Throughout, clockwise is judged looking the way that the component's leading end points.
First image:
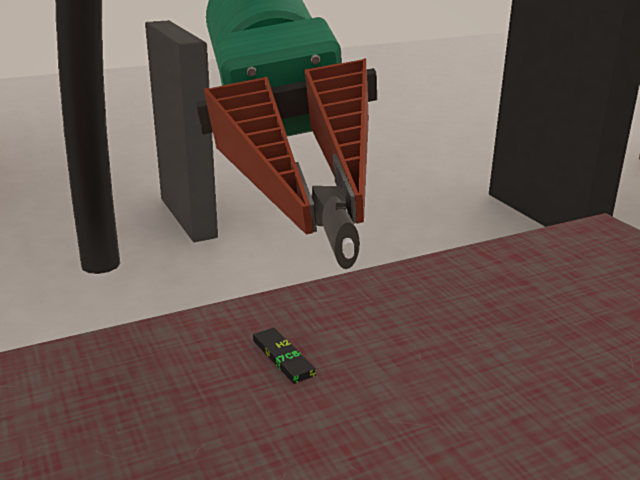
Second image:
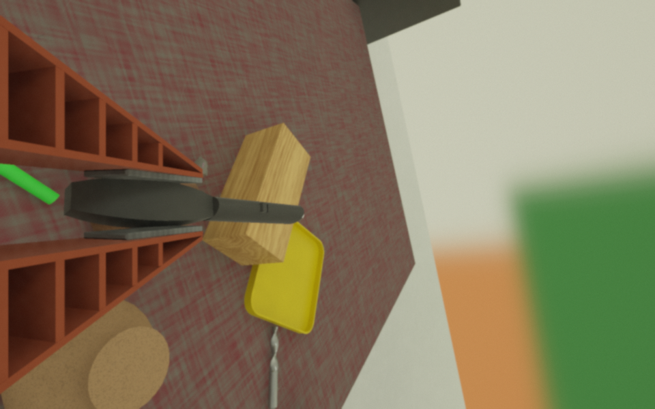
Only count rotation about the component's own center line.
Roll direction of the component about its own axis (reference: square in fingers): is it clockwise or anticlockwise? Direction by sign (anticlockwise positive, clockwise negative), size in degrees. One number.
13
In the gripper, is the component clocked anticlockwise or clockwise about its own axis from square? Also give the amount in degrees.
13° anticlockwise
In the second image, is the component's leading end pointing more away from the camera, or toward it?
away
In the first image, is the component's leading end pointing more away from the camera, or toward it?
toward
